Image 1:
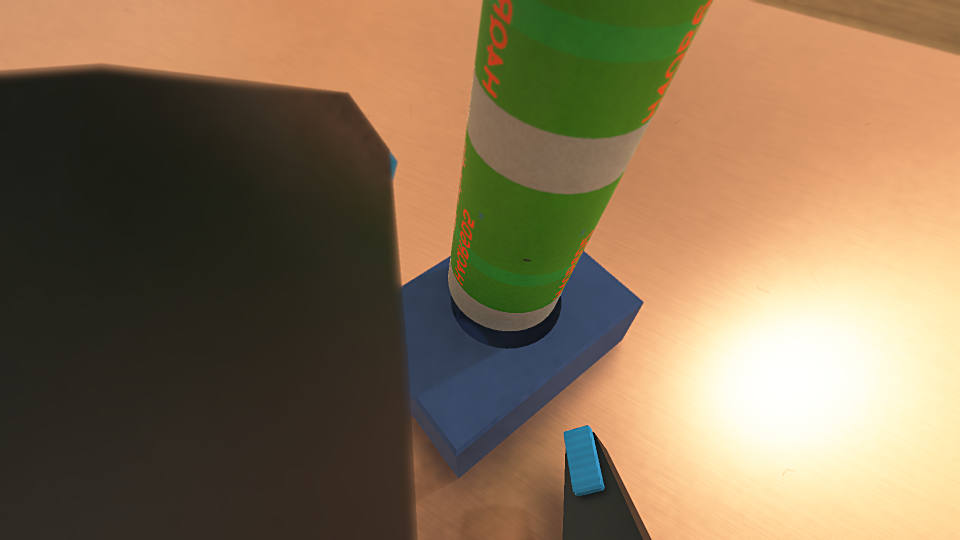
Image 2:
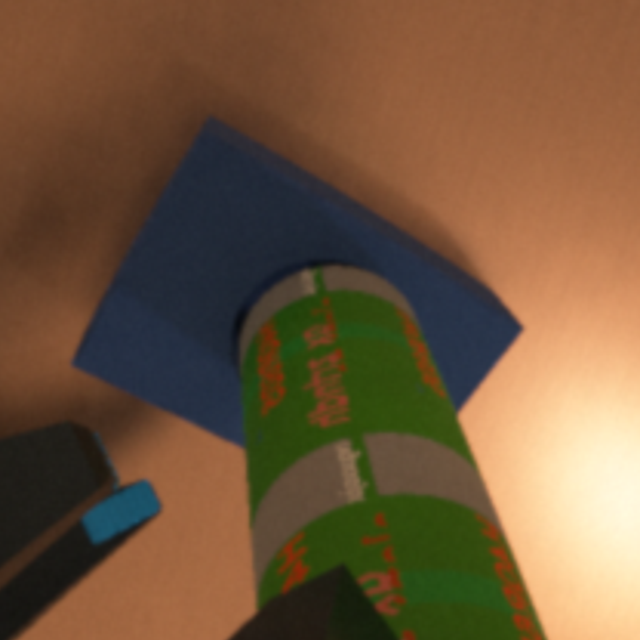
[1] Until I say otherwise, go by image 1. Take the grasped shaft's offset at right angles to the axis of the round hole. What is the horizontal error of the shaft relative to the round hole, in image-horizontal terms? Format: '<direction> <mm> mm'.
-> left 1.3 mm

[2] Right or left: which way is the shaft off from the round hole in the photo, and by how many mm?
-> Left, 1.3 mm

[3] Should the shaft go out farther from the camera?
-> No

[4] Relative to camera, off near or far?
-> Far

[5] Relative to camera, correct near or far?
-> Near

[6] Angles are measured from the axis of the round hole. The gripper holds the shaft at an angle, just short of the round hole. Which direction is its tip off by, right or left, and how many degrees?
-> Left, 6 degrees
